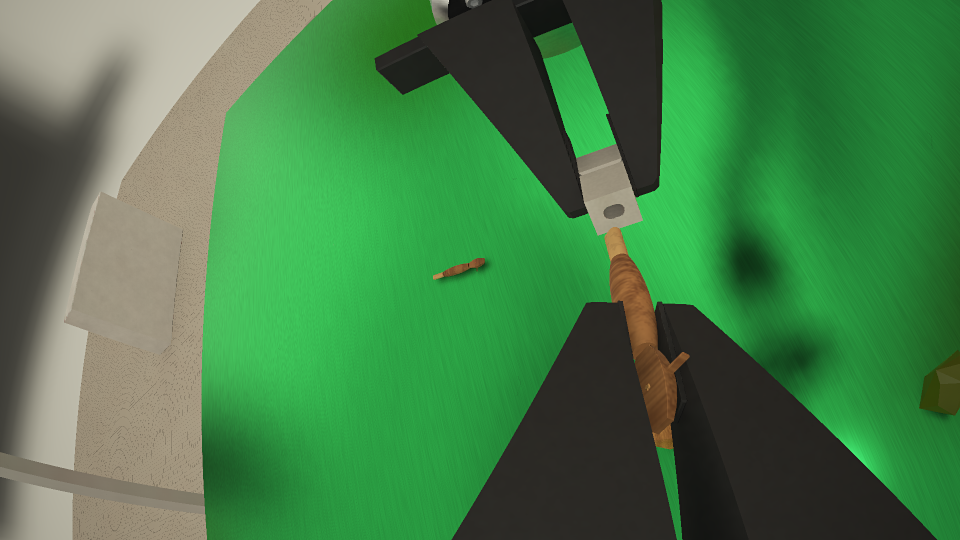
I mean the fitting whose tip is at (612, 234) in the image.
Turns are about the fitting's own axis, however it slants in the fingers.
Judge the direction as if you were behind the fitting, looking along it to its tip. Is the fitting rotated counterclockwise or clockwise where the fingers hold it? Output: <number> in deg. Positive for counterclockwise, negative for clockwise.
-29
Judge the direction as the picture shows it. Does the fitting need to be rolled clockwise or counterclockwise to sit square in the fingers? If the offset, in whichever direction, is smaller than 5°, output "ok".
counterclockwise
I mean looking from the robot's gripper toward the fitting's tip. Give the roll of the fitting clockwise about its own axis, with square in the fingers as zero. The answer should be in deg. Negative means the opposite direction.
29
